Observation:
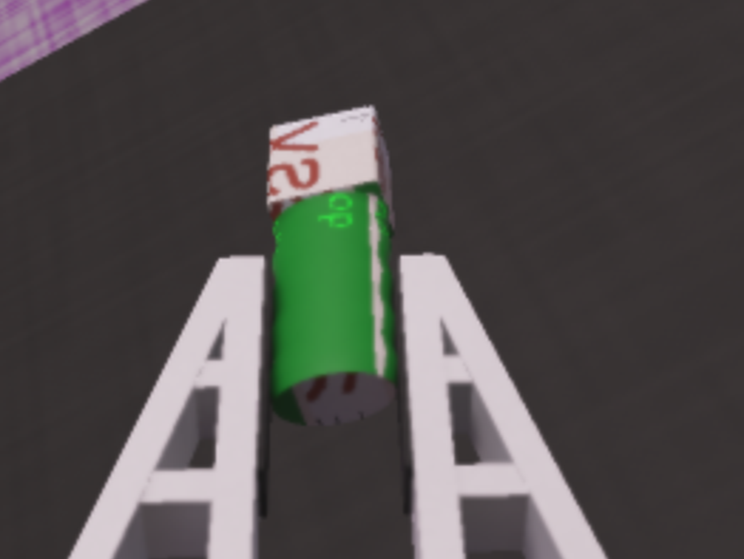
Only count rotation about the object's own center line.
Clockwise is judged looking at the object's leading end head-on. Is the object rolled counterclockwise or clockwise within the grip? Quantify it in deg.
clockwise, 14 deg
